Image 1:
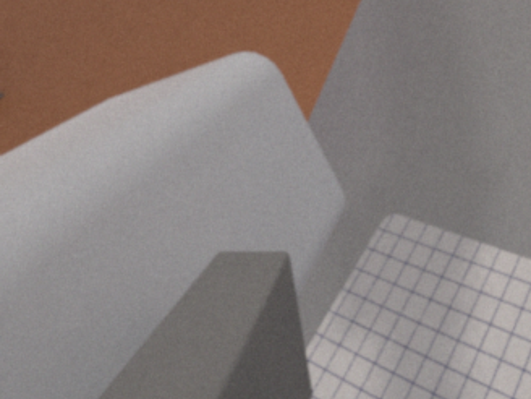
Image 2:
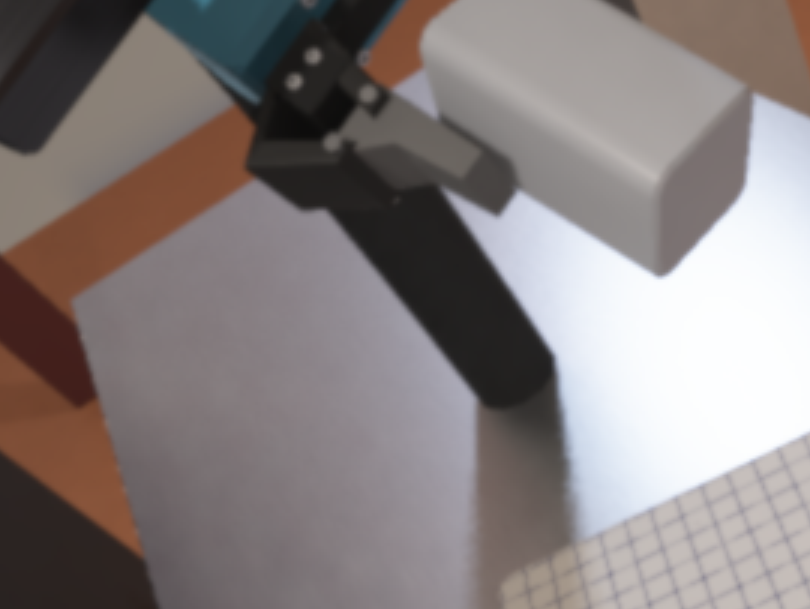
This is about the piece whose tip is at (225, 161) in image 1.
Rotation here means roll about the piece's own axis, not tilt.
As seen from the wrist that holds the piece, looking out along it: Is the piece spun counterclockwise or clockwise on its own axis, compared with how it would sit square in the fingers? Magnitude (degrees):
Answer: 19° counterclockwise
